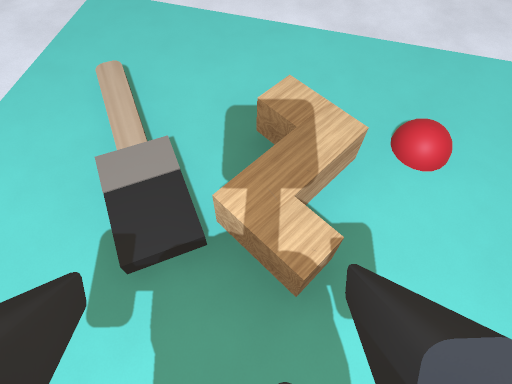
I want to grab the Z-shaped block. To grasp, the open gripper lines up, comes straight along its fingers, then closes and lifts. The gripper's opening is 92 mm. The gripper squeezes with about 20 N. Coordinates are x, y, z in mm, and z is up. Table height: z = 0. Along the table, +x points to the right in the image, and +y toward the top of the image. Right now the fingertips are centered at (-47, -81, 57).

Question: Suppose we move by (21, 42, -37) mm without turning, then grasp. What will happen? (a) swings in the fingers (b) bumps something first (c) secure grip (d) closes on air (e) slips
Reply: c
